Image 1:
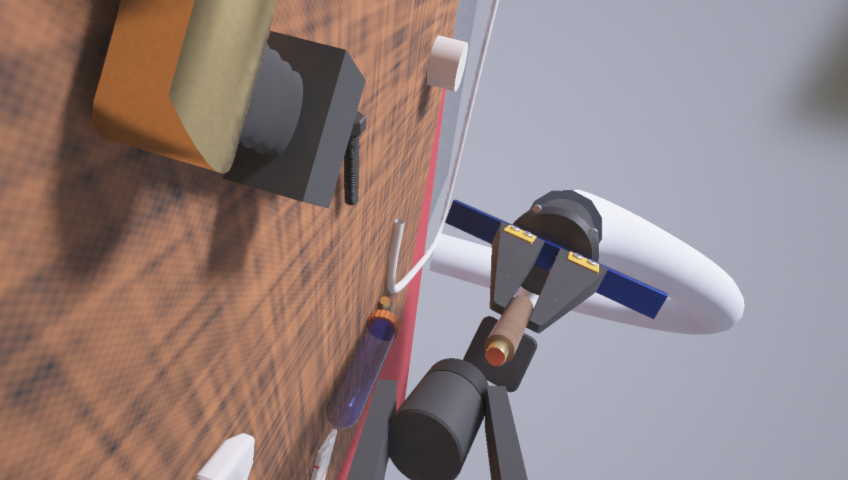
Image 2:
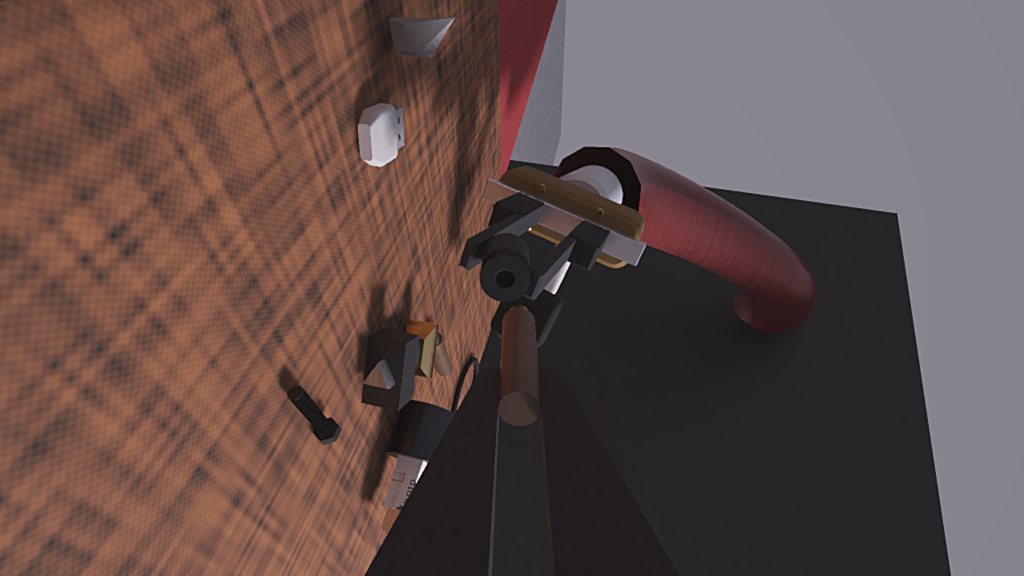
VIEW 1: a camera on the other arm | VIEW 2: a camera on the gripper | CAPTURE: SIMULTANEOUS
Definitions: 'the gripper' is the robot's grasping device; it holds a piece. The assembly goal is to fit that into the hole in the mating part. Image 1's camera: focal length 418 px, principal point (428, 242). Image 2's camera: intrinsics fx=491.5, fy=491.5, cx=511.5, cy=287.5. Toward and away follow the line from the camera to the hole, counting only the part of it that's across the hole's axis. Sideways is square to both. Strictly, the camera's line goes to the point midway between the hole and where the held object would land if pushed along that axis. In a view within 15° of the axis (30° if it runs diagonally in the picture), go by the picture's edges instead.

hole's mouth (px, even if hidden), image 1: (457, 390)
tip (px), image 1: (495, 356)
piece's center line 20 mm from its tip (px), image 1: (508, 331)
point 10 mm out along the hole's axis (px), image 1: (468, 372)
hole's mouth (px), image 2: (505, 279)
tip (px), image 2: (518, 313)
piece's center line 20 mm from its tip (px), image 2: (519, 347)
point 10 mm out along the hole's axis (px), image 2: (504, 291)
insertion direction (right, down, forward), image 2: [0.01, -0.42, 0.91]
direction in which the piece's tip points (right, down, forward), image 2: [0.01, -0.42, 0.91]
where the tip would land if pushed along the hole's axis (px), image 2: (518, 284)
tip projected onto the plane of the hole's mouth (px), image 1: (476, 393)
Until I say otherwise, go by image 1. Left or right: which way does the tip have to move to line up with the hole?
left
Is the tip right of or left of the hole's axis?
right
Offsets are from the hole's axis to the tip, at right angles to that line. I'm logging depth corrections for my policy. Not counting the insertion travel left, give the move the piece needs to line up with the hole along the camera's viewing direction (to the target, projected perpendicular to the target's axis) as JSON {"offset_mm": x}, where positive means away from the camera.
{"offset_mm": 2.4}
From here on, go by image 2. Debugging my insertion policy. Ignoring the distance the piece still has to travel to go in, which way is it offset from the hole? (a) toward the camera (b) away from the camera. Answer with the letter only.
b
